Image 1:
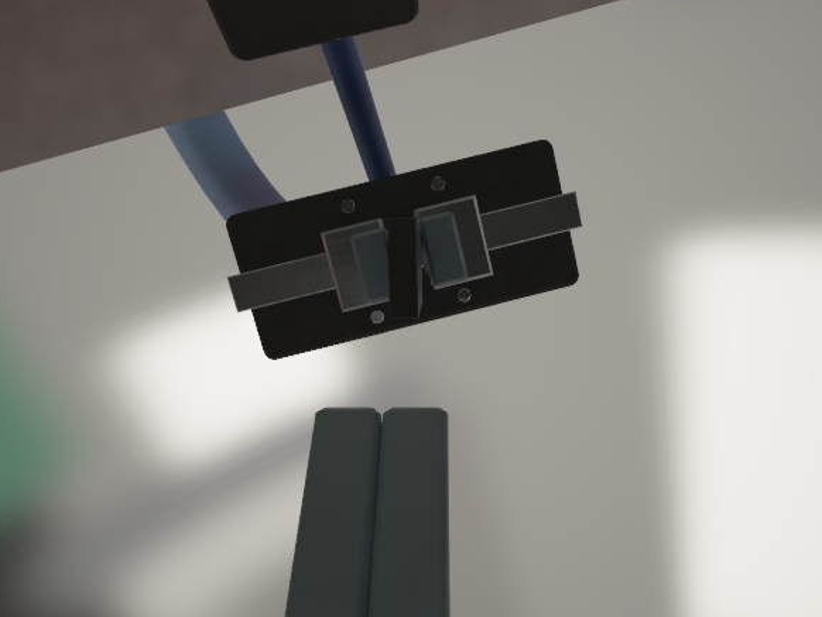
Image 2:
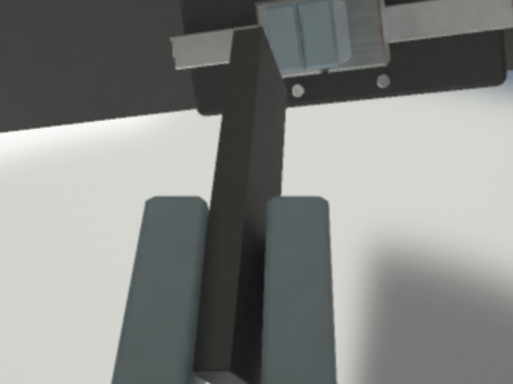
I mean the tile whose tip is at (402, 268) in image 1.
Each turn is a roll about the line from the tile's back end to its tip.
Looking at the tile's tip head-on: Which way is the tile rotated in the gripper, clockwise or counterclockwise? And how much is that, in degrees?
clockwise, 13°
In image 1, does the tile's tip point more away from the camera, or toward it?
toward
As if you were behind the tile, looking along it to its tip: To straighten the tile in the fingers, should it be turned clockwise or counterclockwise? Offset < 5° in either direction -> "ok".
clockwise
